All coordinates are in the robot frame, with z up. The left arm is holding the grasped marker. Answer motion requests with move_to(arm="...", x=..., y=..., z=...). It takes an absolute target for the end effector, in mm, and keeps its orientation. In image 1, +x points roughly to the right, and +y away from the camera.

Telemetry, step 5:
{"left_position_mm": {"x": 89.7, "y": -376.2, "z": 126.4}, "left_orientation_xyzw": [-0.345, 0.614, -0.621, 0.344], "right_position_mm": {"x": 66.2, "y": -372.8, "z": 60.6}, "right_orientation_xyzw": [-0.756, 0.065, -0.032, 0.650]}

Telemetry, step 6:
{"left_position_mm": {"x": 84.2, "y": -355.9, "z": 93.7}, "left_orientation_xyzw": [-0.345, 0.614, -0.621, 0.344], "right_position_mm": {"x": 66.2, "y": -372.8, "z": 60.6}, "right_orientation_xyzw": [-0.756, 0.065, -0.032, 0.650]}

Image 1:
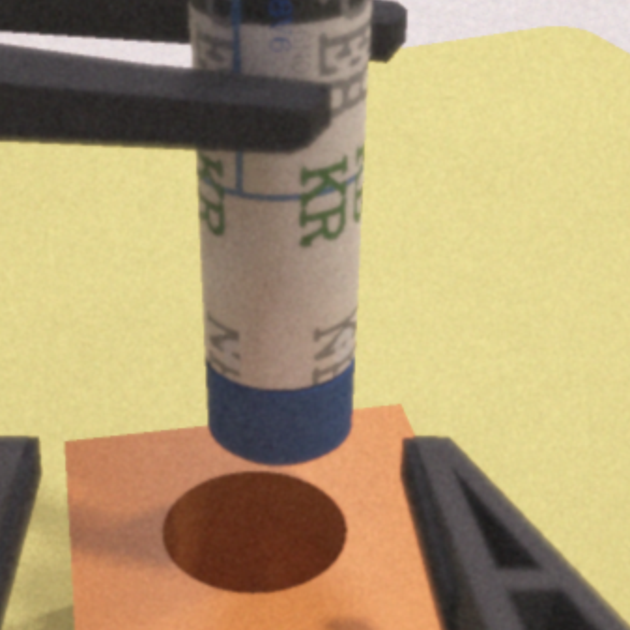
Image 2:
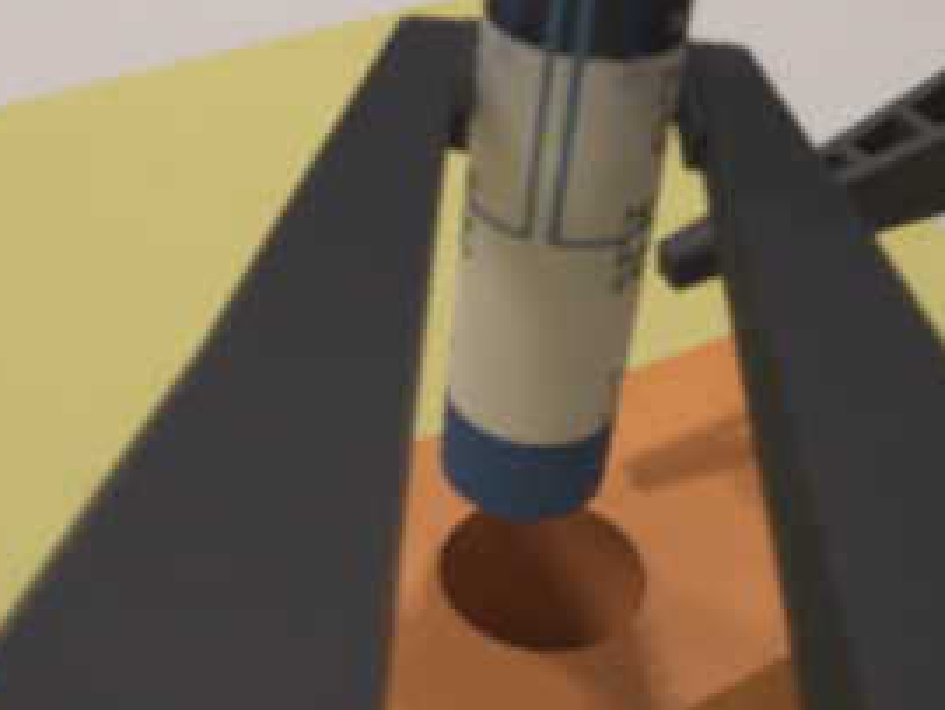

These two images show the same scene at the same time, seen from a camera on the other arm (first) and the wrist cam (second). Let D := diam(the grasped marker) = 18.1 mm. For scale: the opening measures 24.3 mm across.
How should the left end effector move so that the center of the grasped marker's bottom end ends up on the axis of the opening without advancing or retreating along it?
move_to(arm="left", x=80.3, y=-358.0, z=93.7)

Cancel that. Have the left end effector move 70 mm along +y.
move_to(arm="left", x=84.2, y=-285.9, z=93.7)
